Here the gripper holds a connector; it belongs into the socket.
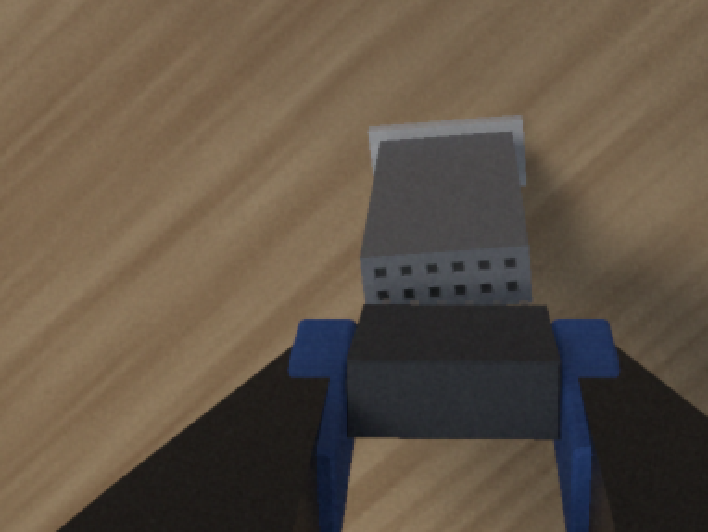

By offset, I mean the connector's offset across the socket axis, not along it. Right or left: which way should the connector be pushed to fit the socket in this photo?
It should be pushed to the left.
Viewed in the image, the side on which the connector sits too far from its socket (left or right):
Right
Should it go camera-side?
Yes.
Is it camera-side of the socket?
No.
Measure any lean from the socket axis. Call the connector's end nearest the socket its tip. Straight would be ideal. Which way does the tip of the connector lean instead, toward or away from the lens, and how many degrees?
Away from the lens, 15.4°
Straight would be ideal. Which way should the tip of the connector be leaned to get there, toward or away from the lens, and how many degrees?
Toward the lens, 15.4°
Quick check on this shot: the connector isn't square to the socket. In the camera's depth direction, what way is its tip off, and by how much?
Away from the camera, 15.4°
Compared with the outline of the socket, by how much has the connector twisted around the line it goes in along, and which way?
Clockwise, 4.7°.
